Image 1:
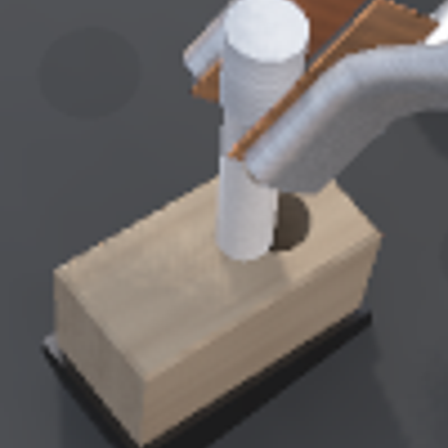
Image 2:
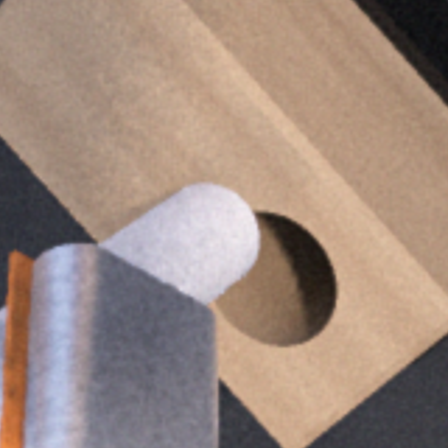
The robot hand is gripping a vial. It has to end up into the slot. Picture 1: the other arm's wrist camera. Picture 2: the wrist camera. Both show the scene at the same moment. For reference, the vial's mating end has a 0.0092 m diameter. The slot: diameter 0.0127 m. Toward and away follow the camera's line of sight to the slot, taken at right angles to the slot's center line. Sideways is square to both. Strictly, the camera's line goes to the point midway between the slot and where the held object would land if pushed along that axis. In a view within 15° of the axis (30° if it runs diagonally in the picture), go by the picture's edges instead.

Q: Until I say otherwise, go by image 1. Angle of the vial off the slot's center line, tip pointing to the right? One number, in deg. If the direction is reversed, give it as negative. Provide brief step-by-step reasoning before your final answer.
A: Tip at (243, 238)
30 mm back along its center line: (256, 120)
If it were straight, that would be at (262, 123)
The difference has a component of 7.0 px to the left
At about 7.1 px/mm, that's 7.0 / 7.1 = 1.0 mm
Its back end leans asin(1.0 / 30) = 2° that way, so its tip points to the right
=> +2
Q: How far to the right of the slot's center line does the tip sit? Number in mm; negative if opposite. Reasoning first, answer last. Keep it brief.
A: Tip at (243, 238), slot at (272, 218)
Gap along the axis ≈ 0.3 mm
Pushed straight in, it lands at (243, 239)
Its miss has a component of 25.1 px to the left
Scale that way ≈ 6.28 px/mm
Offset = 25.1 / 6.28 = 4.0 mm
=> -4.0
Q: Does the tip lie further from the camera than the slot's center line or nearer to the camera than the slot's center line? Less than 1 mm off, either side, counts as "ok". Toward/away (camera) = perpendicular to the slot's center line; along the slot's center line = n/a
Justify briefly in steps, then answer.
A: Image 1: tip at (243, 238), slot at (272, 218)
Image 2: tip at (215, 230), slot at (270, 280)
Let g be the gap along the axis, d the offset away from image 1's camera, and s the offset to the right in image 1
s ≈ -4.0 mm
In image 1 it looks -4.1 mm out along the axis: 0.56 g + 0.83 d + 0.01 s = -4.1
In image 2 it looks 0.7 mm out along the axis: 0.56 g - 0.58 d + 0.59 s = 0.7
Solving: g = 0.2 mm, d = -5.0 mm
=> nearer
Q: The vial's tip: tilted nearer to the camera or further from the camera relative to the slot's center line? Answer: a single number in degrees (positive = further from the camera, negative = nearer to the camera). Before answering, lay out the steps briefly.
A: Tip at (243, 238)
30 mm back along its center line: (256, 120)
If it were straight, that would be at (262, 123)
The difference has a component of 2.0 px further from the camera
At about 5.76 px/mm, that's 2.0 / 5.76 = 0.3 mm
Its back end leans asin(0.3 / 30) = 1° that way, so its tip points nearer to the camera
=> -1
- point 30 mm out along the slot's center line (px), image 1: (295, 101)
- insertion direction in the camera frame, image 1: [-0.16, 0.40, 0.90]
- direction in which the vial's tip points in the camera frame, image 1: [-0.13, 0.41, 0.90]
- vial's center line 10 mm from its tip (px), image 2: (162, 269)
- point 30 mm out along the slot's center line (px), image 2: (99, 430)
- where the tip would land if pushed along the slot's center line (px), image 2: (217, 229)
